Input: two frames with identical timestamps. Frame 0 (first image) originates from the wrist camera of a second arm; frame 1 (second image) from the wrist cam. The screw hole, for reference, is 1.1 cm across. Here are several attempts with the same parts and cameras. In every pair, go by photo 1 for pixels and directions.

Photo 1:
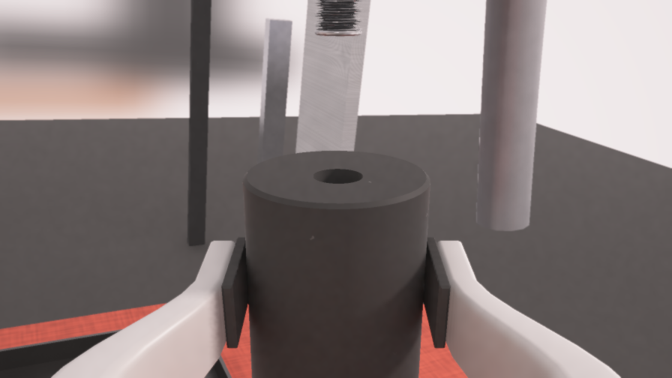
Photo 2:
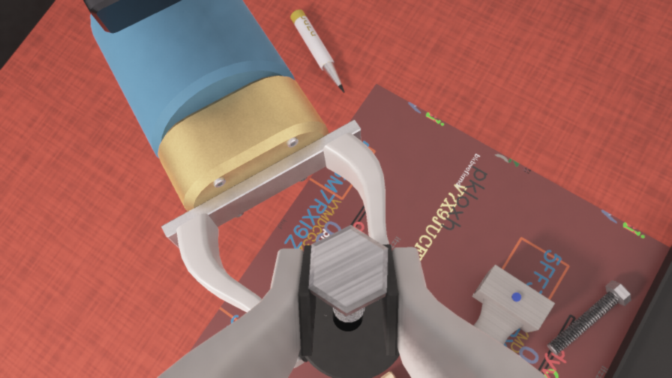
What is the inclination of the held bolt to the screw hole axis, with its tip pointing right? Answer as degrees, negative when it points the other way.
0

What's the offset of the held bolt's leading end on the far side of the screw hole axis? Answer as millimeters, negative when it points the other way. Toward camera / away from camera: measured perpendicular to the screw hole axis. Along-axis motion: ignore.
0

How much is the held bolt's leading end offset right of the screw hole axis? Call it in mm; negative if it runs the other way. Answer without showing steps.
0
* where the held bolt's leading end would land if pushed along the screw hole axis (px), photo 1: [337, 175]

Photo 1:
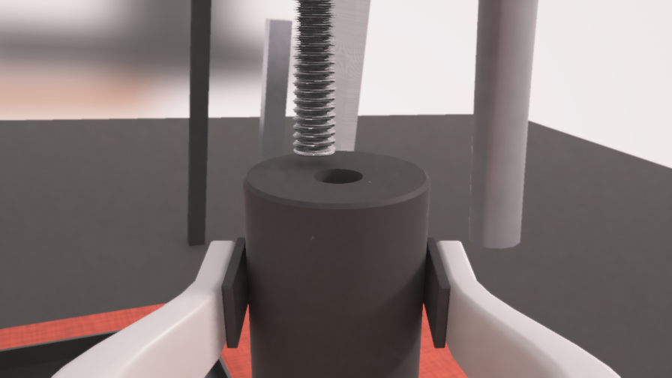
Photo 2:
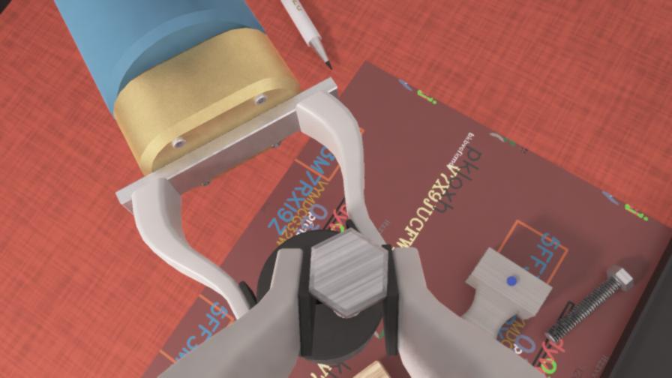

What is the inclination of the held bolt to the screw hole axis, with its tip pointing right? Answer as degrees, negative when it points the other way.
0

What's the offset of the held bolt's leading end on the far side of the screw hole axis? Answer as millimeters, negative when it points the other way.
9

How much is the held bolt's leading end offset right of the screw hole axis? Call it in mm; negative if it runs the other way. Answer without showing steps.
-5
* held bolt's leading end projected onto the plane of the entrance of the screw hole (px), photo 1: [314, 164]

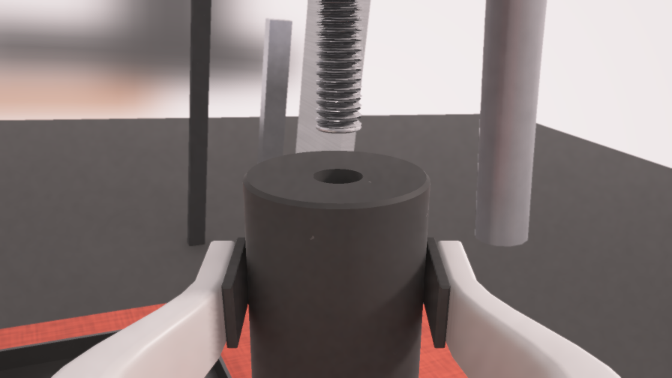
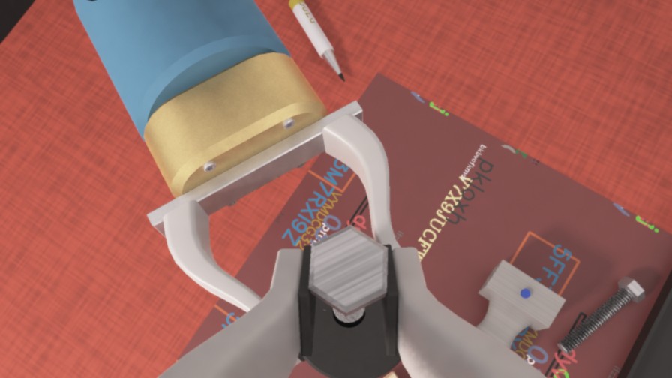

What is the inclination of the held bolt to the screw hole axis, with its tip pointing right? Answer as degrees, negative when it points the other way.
0

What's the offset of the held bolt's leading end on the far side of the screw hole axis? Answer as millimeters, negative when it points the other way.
0

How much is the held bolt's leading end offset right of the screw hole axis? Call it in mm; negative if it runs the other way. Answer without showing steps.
0
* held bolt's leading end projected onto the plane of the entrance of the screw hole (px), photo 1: [337, 176]

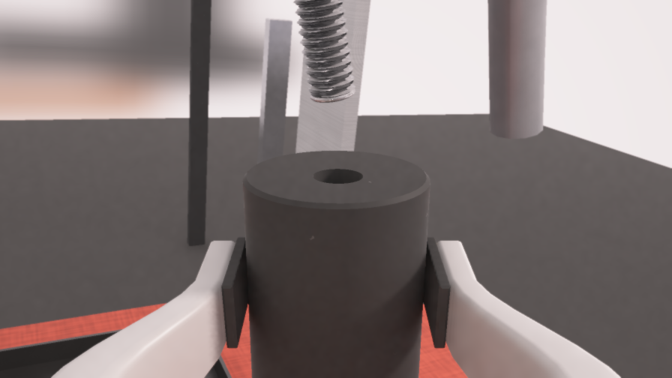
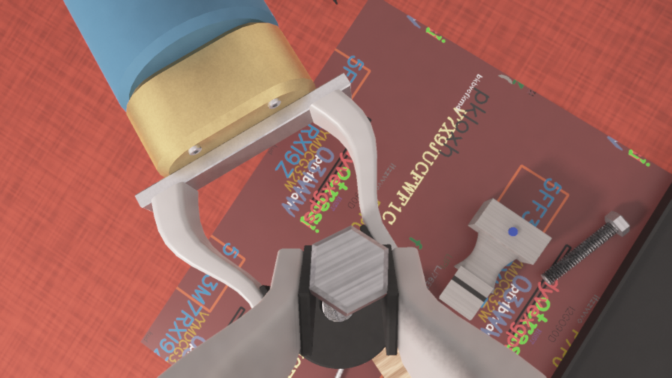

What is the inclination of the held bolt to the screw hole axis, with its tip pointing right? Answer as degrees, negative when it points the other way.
8

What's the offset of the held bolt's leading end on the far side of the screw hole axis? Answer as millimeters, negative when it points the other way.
1

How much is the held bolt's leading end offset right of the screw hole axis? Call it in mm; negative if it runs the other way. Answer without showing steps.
-1
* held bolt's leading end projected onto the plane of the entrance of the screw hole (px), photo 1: [332, 175]

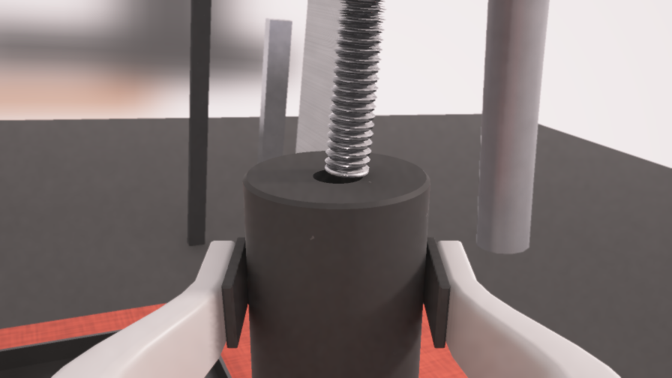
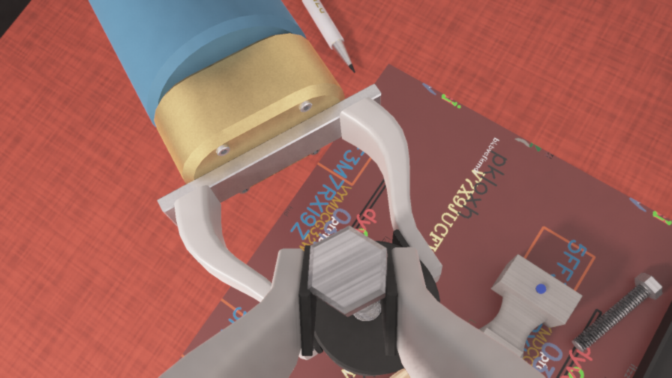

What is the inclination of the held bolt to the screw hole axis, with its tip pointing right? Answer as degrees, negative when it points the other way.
-5

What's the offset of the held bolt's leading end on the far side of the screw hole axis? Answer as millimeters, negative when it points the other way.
1

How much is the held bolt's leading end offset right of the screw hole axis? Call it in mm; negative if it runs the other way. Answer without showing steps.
2
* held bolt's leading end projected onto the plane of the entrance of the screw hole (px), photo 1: [346, 174]
